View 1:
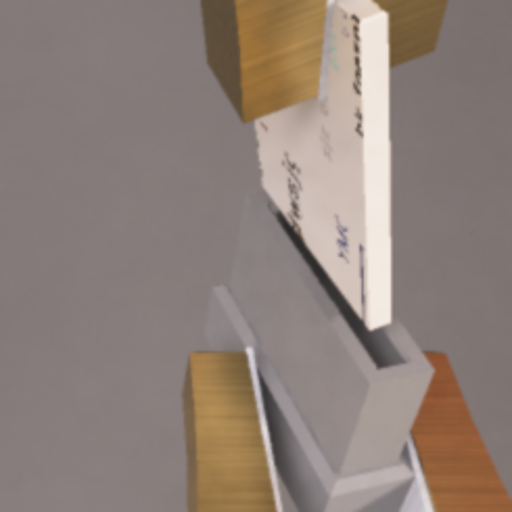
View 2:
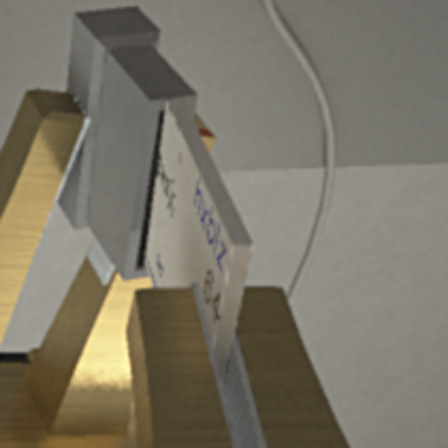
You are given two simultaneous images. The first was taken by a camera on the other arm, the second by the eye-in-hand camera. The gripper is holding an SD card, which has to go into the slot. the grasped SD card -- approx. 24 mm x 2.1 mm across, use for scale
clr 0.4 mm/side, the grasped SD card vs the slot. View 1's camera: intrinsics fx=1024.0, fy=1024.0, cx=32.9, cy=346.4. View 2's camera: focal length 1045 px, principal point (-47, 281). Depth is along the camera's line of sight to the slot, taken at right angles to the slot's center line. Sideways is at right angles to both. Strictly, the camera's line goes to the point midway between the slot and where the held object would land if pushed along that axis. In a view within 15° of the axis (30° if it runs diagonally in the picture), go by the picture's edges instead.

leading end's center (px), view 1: (321, 249)
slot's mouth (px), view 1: (332, 274)
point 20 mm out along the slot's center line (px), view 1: (378, 101)
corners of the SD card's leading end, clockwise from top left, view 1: (262, 187), (280, 180), (391, 323), (369, 331)
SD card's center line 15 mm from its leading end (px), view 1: (312, 127)
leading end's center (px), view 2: (163, 185)
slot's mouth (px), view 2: (158, 193)
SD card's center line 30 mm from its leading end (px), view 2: (219, 329)
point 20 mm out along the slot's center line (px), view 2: (229, 286)
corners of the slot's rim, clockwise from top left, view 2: (161, 112), (182, 109), (155, 266), (136, 269)
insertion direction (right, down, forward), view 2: [-0.27, -0.61, 0.75]
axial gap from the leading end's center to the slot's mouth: 1.4 mm
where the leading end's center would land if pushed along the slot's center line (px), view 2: (158, 179)
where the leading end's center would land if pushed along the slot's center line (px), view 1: (318, 260)

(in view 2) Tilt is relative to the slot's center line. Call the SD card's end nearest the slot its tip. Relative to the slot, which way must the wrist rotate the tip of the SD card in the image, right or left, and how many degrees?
Left, 8.6 degrees

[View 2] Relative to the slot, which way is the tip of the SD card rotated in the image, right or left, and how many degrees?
Right, 8.6 degrees

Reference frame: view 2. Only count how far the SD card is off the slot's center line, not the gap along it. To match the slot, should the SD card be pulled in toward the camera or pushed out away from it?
Pushed out

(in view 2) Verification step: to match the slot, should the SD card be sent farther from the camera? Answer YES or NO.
YES

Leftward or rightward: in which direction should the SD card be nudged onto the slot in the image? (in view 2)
Leftward

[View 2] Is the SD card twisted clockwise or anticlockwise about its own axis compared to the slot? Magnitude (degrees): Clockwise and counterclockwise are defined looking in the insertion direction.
0.0°

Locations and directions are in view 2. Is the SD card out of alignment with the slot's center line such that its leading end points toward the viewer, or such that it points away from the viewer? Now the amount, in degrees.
away, 11.0°

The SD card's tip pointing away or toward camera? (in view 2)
away

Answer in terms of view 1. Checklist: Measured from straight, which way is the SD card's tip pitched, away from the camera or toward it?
The tip is pitched 5.0° away from the camera.
